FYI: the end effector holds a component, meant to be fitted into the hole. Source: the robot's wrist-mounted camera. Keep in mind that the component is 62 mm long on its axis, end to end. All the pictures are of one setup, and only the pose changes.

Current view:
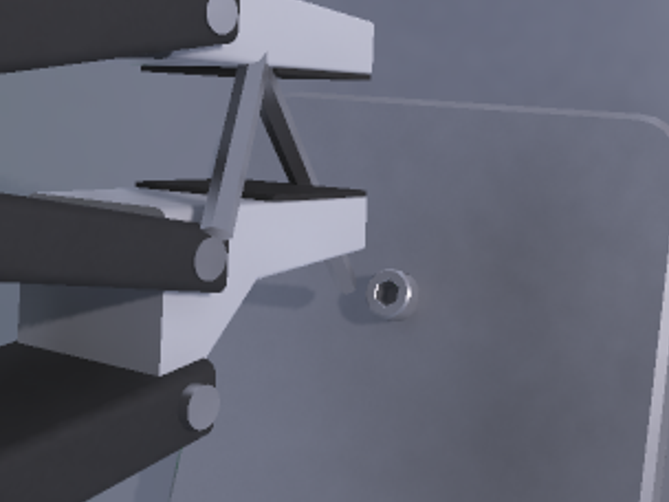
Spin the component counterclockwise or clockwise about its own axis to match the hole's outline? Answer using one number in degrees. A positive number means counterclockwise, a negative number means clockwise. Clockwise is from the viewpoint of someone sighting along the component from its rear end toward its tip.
-8
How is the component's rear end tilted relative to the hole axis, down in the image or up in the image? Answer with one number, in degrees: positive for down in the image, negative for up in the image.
-19
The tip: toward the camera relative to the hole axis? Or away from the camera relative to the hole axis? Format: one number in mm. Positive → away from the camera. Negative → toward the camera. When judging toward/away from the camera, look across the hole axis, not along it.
+6
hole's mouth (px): (386, 292)
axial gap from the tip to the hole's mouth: 2 mm

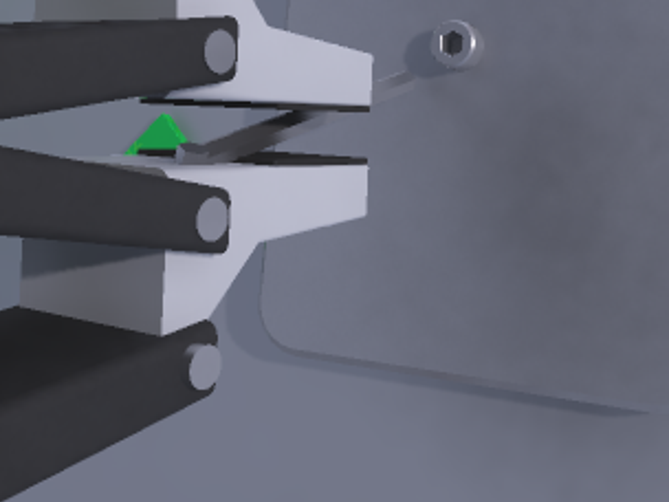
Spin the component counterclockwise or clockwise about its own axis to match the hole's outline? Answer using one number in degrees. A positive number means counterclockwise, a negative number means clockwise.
+18
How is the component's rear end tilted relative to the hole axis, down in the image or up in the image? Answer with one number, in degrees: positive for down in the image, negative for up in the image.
+14
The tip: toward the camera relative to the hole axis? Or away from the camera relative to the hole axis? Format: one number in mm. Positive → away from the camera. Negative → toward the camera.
+5
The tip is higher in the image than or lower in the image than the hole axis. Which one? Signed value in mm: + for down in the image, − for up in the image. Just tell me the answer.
+8
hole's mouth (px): (451, 43)
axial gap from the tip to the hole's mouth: 1 mm

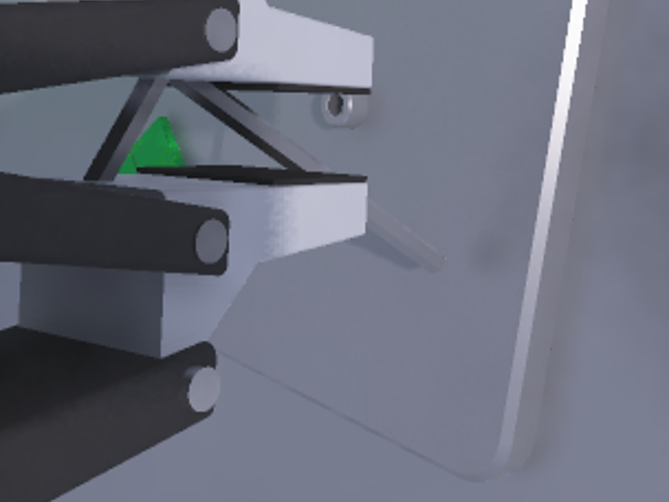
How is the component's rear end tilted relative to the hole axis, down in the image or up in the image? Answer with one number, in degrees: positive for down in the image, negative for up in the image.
-26
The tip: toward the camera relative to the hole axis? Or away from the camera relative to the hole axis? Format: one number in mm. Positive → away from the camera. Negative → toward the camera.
-24
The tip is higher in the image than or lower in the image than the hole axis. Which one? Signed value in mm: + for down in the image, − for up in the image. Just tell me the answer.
+25
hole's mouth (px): (334, 104)
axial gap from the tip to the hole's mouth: 1 mm

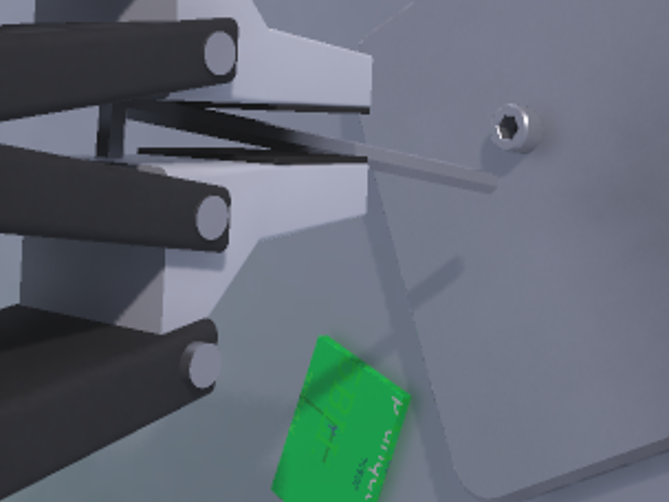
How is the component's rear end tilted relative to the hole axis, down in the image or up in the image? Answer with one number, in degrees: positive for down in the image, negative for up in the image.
-5
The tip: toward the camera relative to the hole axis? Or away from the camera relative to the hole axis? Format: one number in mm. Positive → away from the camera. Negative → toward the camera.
-5
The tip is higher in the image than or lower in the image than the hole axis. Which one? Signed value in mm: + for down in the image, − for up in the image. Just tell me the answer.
+9
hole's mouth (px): (507, 127)
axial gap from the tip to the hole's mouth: 8 mm

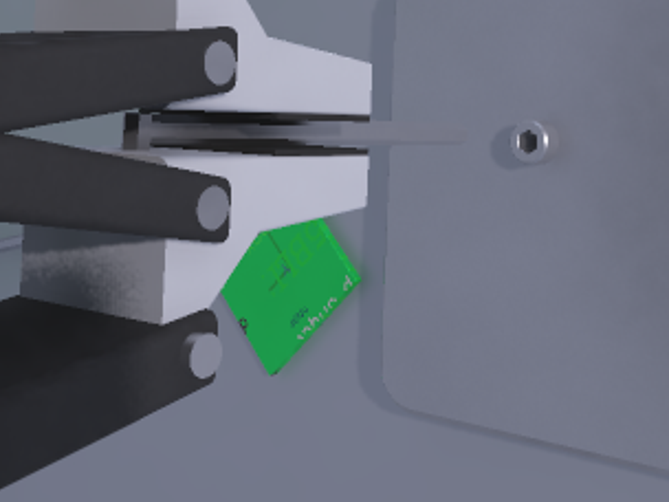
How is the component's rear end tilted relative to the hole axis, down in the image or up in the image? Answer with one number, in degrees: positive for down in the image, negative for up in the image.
0
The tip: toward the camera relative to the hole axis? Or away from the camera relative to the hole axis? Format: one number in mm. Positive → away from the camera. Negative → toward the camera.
-2
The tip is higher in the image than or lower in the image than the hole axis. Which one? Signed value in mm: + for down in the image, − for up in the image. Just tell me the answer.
-1
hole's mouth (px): (527, 142)
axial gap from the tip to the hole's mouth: 23 mm

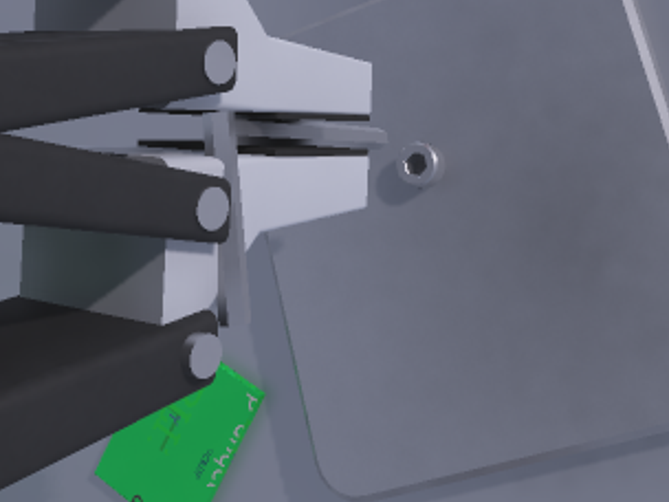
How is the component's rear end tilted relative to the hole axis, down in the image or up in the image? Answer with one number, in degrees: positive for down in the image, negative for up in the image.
+3
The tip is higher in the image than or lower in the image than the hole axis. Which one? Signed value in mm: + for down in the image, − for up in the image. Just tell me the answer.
-3
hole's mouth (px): (415, 164)
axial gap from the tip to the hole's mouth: 16 mm

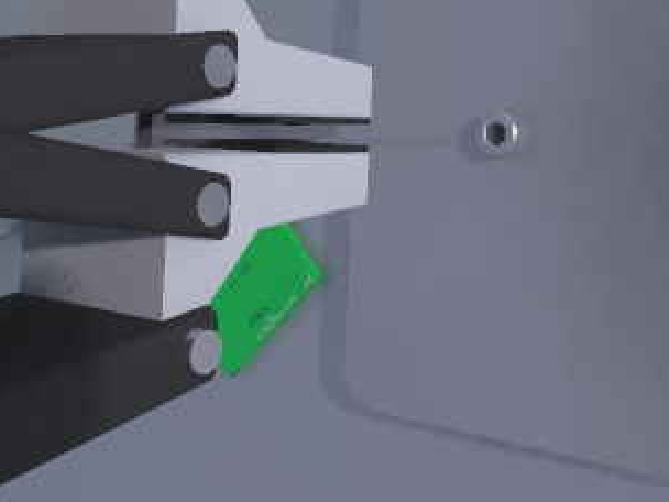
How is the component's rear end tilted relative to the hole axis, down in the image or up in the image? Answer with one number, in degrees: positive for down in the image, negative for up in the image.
0
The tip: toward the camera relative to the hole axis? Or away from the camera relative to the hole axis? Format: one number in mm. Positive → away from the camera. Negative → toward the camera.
0
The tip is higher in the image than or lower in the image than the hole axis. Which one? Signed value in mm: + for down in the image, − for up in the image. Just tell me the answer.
0
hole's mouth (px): (495, 134)
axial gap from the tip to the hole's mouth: 14 mm

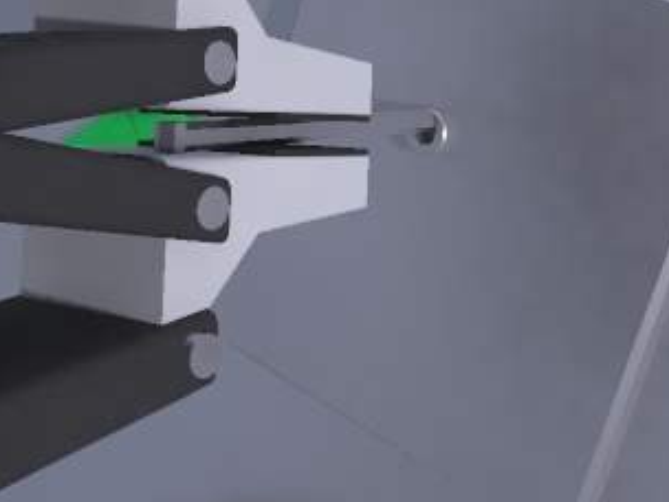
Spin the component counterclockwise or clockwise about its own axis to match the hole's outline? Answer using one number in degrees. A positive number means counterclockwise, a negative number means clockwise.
-19
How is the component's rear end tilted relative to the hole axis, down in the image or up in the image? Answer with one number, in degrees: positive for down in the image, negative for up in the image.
+1
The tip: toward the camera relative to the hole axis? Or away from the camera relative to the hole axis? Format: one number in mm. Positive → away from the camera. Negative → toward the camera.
-1
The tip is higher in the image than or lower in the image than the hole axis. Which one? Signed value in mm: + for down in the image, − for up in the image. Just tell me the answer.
-2
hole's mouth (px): (424, 132)
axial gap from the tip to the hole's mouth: 1 mm
